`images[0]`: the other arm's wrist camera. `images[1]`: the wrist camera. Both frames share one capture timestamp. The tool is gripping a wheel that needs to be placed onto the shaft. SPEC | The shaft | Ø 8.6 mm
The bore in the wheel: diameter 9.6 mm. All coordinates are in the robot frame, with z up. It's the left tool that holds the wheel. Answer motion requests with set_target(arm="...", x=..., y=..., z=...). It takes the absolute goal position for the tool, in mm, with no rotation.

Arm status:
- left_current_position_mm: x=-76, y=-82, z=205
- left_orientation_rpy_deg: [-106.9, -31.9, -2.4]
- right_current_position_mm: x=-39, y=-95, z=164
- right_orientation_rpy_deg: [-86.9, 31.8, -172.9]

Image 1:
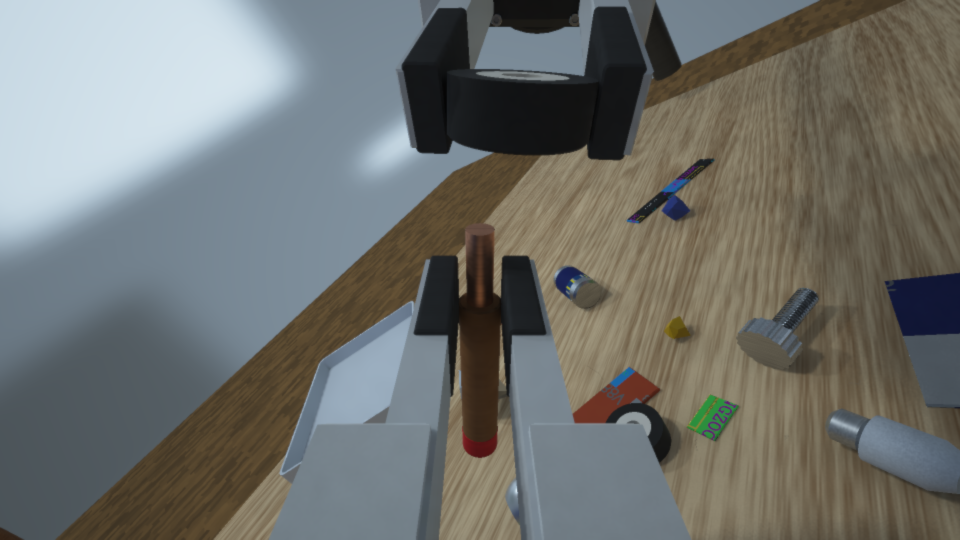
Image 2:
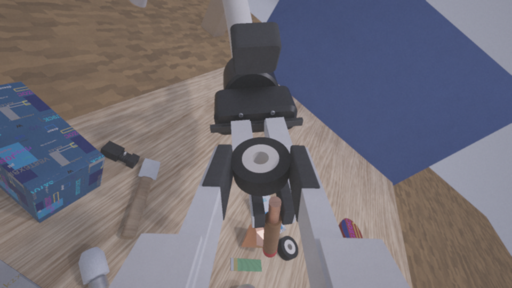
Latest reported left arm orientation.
[-106.9, -31.9, -2.4]
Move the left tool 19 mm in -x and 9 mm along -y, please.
set_target(arm="left", x=-95, y=-91, z=205)
